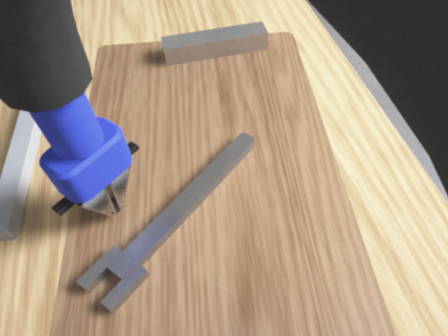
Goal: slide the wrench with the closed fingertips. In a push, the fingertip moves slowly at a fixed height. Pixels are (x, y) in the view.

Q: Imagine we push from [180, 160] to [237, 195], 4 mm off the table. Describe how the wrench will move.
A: It slides, and turns clockwise by about 25° (seen from above).
